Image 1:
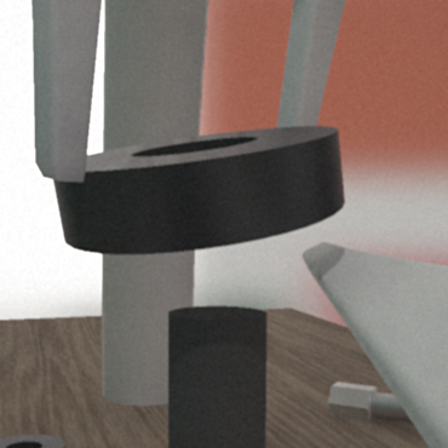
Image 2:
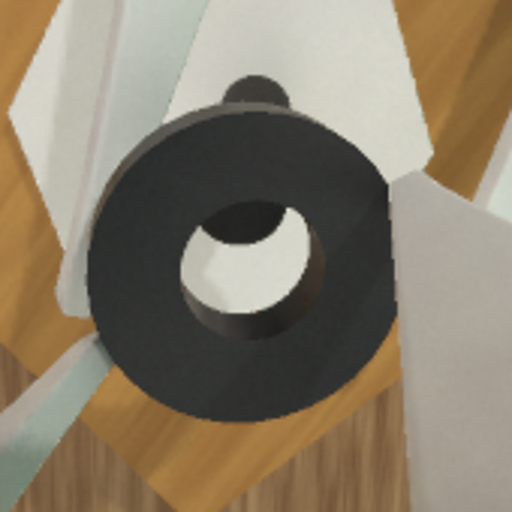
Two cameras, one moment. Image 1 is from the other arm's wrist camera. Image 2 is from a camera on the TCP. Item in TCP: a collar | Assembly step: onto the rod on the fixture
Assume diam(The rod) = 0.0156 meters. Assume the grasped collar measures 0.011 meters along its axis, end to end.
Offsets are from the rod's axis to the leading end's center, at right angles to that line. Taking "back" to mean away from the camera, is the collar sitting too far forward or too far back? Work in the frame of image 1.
too far back
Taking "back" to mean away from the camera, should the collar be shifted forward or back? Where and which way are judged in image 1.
forward
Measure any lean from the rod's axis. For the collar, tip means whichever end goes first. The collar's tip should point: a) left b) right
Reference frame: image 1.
a
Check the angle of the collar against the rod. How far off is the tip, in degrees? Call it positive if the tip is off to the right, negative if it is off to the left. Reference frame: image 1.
+8°
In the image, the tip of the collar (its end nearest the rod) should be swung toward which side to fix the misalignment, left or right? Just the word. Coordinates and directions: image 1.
left
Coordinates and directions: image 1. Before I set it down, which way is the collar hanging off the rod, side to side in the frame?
Left
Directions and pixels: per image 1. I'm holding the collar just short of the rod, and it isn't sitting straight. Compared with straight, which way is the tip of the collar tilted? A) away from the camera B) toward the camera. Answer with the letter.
A
